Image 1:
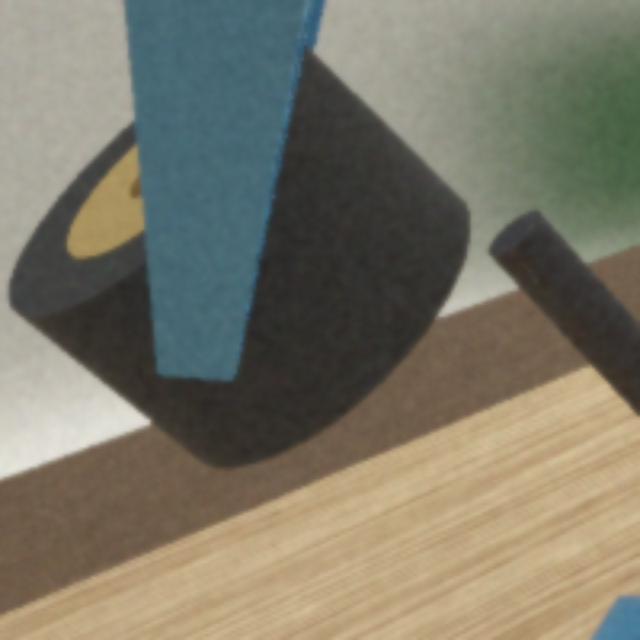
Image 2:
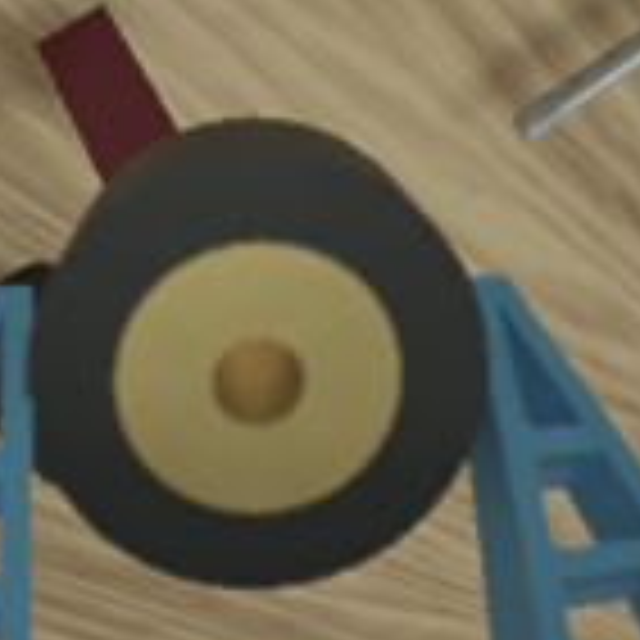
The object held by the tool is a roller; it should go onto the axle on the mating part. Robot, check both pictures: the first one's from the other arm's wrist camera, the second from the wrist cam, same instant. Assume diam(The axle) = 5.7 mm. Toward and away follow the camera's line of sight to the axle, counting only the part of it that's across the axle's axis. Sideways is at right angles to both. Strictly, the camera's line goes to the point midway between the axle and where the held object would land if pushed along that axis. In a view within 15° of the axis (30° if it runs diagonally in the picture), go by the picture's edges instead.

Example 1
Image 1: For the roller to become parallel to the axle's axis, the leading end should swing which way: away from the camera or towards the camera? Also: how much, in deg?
towards, 6°

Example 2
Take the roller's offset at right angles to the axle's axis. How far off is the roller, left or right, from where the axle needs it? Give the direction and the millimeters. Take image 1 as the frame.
16.3 mm left

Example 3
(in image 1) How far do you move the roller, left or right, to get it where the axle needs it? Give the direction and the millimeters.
16.3 mm right

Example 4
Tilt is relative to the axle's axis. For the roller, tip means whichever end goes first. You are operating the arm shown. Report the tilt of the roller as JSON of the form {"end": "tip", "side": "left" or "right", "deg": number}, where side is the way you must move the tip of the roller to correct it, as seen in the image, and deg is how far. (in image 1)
{"end": "tip", "side": "left", "deg": 3}

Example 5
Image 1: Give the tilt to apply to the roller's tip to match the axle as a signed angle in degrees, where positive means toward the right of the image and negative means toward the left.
-3°
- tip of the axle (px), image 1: [514, 233]
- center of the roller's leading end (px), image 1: [335, 328]
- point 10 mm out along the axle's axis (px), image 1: [439, 150]
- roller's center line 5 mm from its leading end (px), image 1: [294, 291]
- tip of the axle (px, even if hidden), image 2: [274, 472]
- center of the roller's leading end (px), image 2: [250, 304]
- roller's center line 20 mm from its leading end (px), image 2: [258, 380]
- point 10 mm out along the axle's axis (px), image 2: [292, 520]
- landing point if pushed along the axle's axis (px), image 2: [244, 293]
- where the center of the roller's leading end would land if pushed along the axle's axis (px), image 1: [363, 356]

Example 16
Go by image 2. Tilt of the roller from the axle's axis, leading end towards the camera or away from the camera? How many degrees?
away, 3°

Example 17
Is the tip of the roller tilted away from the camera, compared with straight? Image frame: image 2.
Yes
